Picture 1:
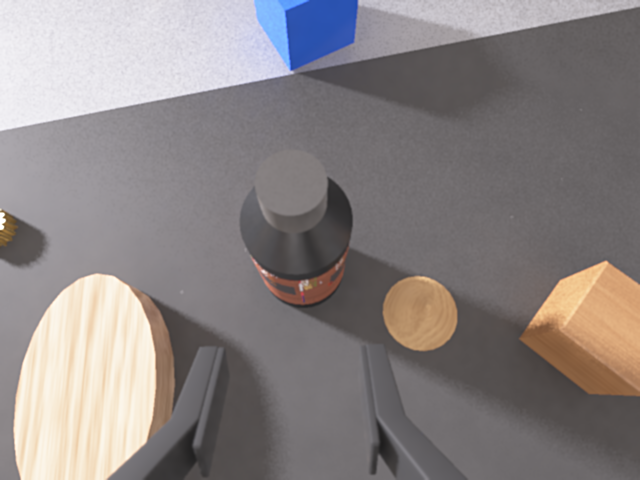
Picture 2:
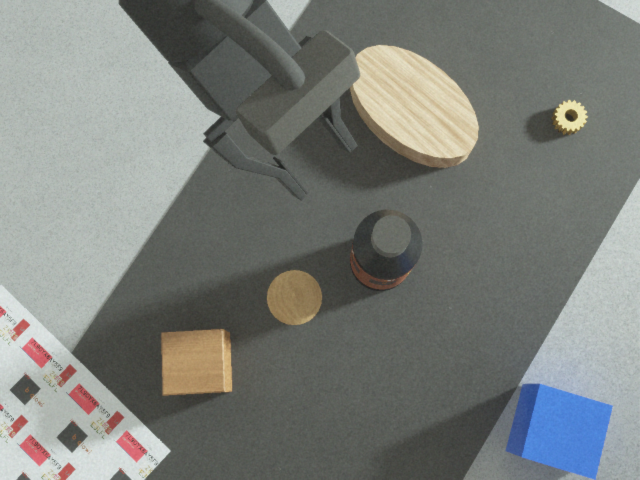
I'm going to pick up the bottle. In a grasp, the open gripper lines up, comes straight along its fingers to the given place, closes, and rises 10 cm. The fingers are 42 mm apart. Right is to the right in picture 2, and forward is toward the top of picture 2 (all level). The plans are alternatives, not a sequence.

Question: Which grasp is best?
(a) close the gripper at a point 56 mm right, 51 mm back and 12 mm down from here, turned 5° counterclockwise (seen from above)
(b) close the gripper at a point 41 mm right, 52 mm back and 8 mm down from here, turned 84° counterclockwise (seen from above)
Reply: (a)

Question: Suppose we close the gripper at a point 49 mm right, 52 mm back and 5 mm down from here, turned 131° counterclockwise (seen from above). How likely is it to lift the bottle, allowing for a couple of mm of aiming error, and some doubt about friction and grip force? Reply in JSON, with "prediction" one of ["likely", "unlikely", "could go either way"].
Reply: {"prediction": "could go either way"}

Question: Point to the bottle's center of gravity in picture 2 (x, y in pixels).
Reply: (384, 251)

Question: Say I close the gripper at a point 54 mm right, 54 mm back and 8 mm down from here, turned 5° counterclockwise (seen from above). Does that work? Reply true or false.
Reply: true

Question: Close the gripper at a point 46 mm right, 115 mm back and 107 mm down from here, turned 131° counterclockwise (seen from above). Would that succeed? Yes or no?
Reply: No

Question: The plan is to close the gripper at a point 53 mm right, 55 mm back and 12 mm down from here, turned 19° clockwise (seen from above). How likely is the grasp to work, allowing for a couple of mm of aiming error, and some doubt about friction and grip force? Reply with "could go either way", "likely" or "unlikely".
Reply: likely

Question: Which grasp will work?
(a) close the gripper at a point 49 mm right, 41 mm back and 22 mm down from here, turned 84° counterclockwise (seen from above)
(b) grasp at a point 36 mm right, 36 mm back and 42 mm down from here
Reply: (a)

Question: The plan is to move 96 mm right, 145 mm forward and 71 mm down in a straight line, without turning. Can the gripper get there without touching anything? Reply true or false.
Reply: true

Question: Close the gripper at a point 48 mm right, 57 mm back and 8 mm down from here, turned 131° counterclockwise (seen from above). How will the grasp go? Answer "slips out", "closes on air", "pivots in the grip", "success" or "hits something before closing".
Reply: slips out

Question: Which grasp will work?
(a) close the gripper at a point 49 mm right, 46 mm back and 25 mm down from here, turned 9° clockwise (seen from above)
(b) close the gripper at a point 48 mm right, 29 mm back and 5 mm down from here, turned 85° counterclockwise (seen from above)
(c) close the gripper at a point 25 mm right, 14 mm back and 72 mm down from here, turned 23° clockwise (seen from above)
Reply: (a)

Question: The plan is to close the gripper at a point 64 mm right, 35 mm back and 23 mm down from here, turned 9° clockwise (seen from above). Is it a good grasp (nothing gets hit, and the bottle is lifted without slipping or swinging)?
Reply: No

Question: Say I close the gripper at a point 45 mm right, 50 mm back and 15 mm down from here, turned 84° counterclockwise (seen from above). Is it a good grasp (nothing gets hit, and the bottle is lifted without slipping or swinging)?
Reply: Yes.

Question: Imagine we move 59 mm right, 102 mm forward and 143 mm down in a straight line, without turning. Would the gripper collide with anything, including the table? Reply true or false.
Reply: true

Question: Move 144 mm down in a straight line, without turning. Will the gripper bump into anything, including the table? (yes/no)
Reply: yes
